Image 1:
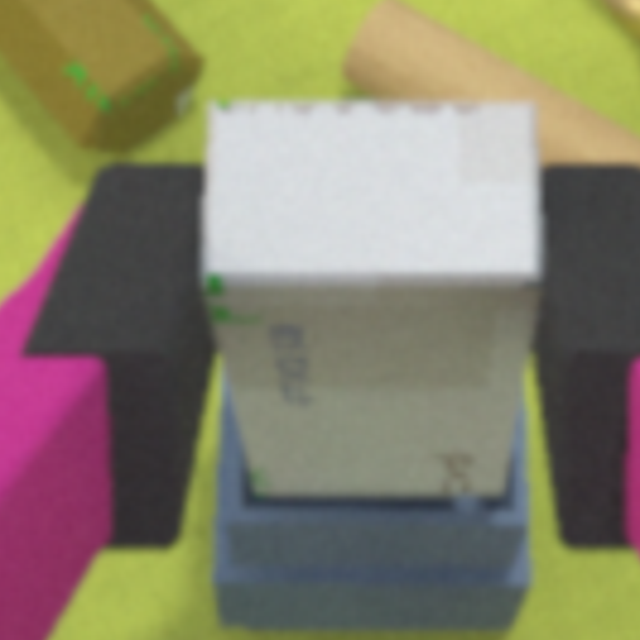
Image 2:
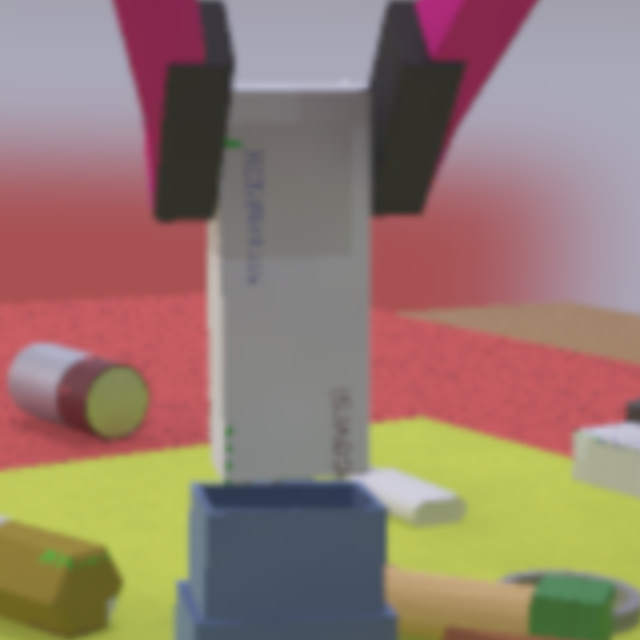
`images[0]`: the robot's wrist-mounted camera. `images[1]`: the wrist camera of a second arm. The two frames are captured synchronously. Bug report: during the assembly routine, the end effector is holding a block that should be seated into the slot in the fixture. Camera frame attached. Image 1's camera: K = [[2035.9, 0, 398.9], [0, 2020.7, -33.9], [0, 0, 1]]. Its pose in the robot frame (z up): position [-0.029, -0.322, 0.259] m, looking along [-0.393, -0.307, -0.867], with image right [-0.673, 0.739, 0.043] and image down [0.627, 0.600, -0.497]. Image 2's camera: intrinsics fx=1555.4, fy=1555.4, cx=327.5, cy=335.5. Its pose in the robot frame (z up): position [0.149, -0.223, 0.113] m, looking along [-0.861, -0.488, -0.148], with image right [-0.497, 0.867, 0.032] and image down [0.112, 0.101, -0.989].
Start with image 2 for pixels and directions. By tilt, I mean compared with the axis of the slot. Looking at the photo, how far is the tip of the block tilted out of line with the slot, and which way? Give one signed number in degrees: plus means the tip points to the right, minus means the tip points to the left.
2.0°
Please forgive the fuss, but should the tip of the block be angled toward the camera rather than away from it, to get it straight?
Yes
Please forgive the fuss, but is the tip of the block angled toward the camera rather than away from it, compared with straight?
No
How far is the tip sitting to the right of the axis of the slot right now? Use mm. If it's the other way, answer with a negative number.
0
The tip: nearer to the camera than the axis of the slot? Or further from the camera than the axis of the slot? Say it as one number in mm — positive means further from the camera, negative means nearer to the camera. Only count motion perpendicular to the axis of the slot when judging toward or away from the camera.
-1
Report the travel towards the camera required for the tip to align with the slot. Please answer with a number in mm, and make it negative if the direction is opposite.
-1
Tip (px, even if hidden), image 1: (379, 424)
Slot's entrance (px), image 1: (378, 424)
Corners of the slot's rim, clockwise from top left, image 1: (246, 341), (510, 345), (515, 511), (240, 508)
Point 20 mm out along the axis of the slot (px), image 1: (385, 364)
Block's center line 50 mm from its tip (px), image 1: (374, 264)
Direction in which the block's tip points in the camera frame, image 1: [0.00, 0.47, 0.88]
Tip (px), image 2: (289, 469)
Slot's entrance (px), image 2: (286, 495)
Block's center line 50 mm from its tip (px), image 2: (286, 186)
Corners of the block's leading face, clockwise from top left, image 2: (215, 463), (347, 455), (365, 475), (227, 484)
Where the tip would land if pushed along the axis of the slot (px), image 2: (288, 497)
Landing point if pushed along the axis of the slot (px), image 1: (378, 438)
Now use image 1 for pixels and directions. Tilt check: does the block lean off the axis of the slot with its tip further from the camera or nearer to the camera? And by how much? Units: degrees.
Further, 2.1 degrees
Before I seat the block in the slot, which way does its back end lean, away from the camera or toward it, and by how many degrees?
Toward the camera, by 2.1 degrees.
